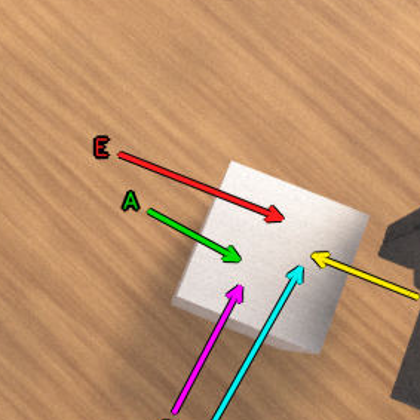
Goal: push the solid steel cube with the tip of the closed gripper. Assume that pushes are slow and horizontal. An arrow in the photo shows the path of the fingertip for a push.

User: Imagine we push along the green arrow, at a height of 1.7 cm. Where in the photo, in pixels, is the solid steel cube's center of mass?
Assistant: (258, 264)

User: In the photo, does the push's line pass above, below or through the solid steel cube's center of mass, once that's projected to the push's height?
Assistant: Through it

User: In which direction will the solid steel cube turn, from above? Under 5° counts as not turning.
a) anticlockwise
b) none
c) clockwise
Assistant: b
